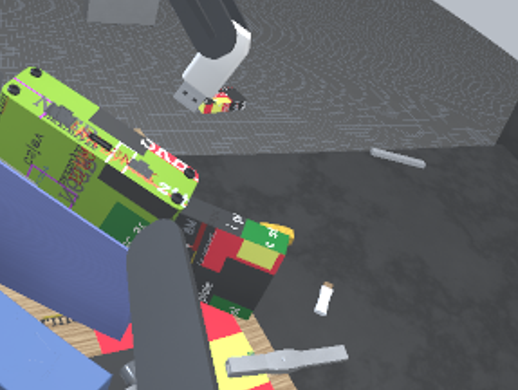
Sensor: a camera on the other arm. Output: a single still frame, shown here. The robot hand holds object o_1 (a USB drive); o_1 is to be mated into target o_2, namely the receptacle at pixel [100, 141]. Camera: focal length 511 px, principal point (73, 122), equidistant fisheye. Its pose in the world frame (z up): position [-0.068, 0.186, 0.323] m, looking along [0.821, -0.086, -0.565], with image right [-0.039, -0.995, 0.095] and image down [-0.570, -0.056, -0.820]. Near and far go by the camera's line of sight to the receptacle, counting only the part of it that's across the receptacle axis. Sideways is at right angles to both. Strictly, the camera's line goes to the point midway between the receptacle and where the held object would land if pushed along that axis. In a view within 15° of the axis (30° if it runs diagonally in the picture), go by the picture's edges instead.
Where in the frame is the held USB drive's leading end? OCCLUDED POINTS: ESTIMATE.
(184, 103)
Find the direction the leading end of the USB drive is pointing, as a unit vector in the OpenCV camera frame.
[-0.39, 0.65, 0.65]
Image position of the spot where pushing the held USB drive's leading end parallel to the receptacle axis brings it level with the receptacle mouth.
(151, 153)
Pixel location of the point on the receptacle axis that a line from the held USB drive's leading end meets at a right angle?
(130, 88)
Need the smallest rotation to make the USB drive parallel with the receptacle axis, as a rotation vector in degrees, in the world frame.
[-3, 2, 0]
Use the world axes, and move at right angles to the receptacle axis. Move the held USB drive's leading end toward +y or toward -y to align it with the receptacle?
+y
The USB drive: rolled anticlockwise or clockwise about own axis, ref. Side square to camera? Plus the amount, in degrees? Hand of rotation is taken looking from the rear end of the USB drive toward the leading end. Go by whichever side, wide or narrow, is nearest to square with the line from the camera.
2° anticlockwise
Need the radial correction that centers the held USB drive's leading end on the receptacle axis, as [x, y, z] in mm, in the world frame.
[-1.4, 26.3, 6.5]
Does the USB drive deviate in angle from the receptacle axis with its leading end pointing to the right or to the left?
left
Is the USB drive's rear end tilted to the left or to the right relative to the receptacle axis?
right
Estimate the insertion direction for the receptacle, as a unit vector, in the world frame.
[0.14, 0.24, -0.96]
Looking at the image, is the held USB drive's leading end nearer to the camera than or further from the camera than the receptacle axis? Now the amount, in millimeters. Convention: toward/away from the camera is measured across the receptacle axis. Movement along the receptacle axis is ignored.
12.9 mm further
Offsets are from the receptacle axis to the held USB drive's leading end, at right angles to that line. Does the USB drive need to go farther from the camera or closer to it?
Closer to the camera, by 12.9 mm.
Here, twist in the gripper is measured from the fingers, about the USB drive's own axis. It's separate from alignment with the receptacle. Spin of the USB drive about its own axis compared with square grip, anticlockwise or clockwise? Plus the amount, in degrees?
13° anticlockwise
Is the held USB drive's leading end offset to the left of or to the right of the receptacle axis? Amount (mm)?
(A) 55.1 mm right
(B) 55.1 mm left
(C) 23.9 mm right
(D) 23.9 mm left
C
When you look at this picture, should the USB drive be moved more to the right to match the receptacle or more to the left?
left
